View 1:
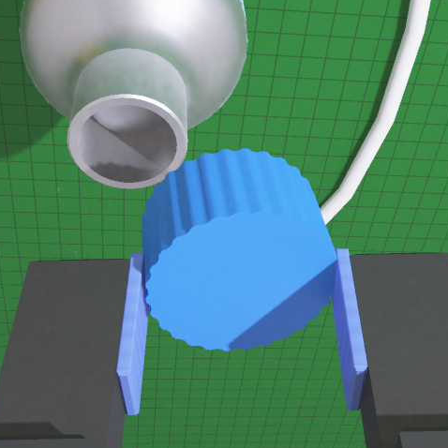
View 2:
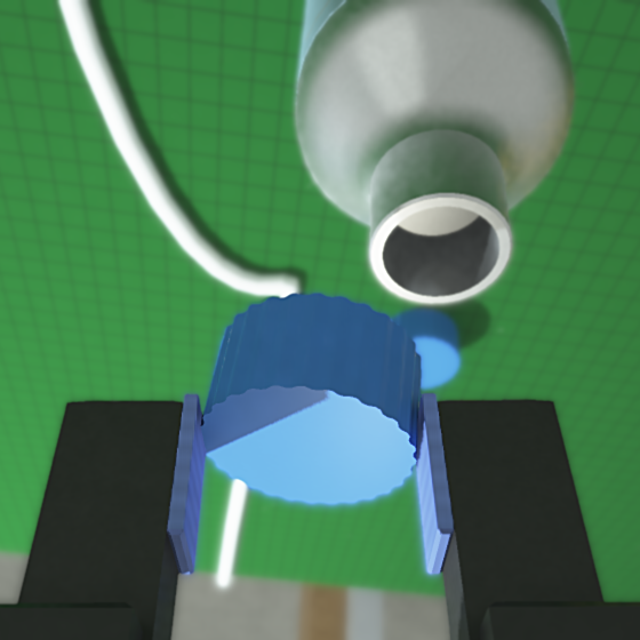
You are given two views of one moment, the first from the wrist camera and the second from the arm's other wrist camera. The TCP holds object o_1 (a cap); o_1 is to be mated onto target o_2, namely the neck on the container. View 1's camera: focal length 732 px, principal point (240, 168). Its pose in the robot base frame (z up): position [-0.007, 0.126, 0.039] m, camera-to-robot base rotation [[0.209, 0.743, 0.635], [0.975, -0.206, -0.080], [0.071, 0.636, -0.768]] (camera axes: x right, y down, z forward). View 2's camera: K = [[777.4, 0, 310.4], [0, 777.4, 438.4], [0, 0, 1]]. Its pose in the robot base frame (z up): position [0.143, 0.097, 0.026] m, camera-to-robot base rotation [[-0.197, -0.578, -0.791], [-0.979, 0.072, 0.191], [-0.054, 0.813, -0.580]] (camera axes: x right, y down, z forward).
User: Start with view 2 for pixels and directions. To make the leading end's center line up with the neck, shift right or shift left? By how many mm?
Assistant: 16 mm right
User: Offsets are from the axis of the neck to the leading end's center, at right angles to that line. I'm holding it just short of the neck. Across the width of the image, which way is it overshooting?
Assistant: To the left.
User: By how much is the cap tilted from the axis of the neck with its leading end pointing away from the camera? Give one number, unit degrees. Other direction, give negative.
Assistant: -2
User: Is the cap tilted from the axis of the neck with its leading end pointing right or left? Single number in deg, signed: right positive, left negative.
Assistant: +5
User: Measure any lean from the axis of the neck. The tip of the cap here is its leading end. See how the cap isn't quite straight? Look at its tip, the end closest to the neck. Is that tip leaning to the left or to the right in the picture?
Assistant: Right
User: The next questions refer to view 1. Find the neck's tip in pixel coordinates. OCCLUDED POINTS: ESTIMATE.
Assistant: (127, 145)
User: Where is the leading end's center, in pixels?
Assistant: (229, 220)
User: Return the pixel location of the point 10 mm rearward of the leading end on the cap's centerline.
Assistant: (239, 267)
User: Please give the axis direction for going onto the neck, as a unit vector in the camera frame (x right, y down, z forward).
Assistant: [-0.07, -0.64, 0.77]
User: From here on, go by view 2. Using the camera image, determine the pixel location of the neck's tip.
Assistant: (440, 254)
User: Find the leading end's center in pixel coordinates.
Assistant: (320, 363)
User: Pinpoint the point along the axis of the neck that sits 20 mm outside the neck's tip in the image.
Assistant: (446, 358)
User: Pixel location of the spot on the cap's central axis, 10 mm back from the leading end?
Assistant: (310, 426)
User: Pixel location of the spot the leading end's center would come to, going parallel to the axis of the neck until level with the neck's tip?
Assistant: (327, 255)
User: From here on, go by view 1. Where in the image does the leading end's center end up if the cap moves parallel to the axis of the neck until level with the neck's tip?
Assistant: (222, 136)
